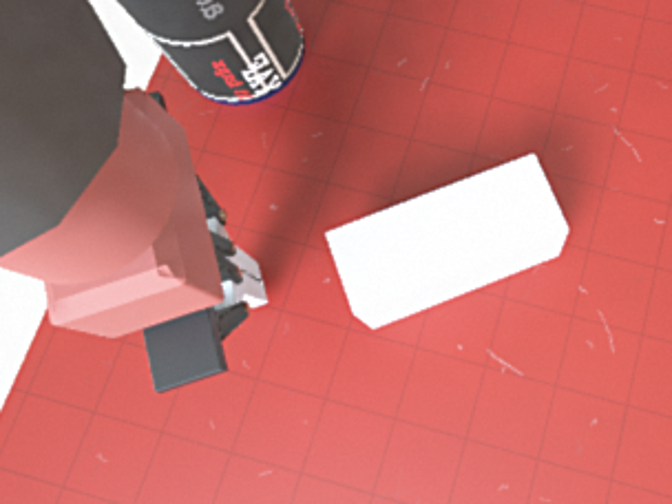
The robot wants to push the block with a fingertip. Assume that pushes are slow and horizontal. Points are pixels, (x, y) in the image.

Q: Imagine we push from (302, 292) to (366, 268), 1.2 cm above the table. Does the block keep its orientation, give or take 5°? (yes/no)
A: yes
